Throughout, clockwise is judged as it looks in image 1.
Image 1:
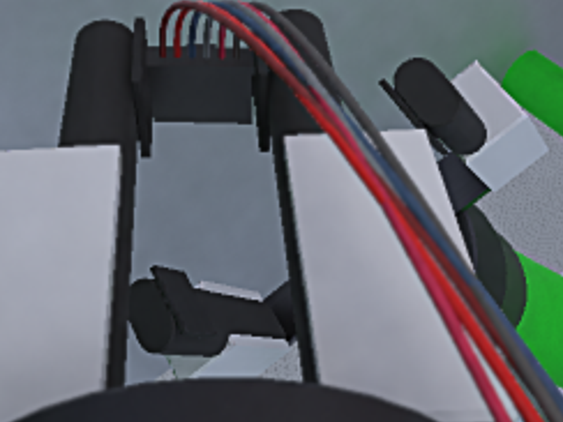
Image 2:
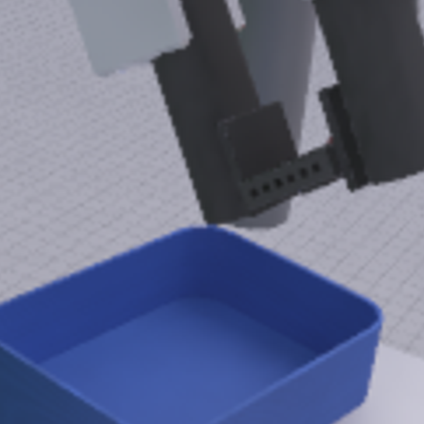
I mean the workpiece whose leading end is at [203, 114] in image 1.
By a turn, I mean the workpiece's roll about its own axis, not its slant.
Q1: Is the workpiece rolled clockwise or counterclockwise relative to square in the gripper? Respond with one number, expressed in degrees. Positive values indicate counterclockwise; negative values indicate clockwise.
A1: -5.8
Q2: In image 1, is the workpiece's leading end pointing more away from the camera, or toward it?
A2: Away
